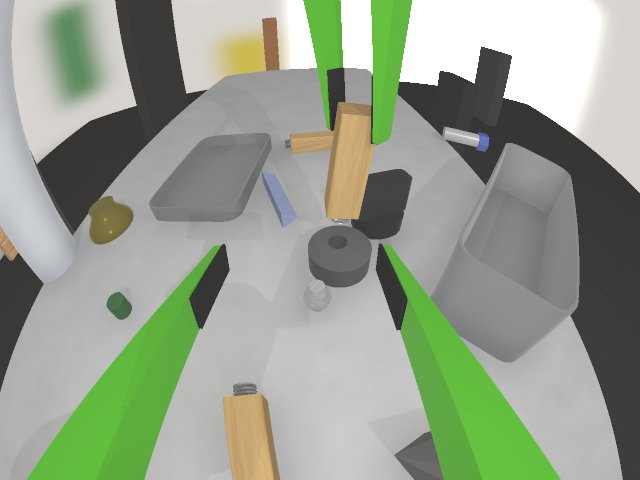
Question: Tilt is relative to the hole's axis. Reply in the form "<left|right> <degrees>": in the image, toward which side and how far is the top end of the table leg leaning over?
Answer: right 6
